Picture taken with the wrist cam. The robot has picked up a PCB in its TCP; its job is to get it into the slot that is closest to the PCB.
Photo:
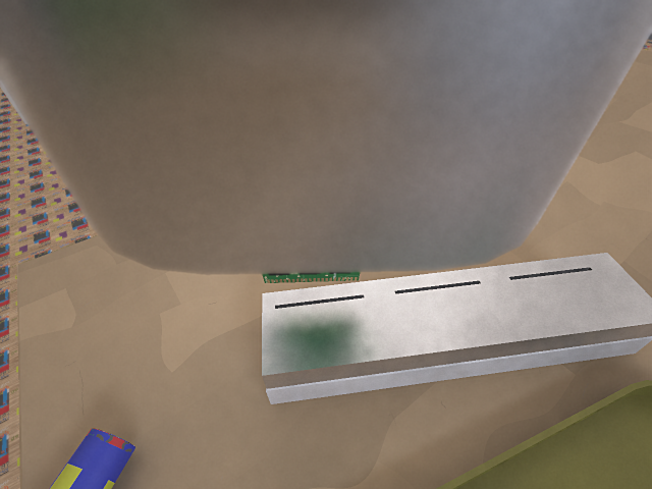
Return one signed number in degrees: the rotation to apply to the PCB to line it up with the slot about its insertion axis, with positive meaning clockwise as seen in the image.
-5

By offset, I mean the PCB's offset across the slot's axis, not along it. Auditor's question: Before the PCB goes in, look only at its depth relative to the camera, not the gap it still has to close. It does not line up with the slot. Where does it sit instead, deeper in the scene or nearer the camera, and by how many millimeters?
Deeper in the scene, 2.7 mm

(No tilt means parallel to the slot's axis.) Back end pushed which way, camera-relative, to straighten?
Away from the camera.

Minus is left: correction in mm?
3.1 mm

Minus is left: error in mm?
-3.1 mm

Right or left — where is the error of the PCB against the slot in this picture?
Left
